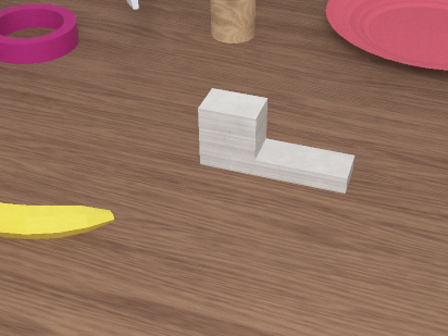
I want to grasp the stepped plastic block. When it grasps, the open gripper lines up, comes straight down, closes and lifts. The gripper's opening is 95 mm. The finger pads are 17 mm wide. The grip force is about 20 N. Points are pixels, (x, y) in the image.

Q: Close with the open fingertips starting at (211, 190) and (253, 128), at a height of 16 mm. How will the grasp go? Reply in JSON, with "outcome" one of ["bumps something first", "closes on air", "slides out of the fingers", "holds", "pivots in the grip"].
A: {"outcome": "holds"}
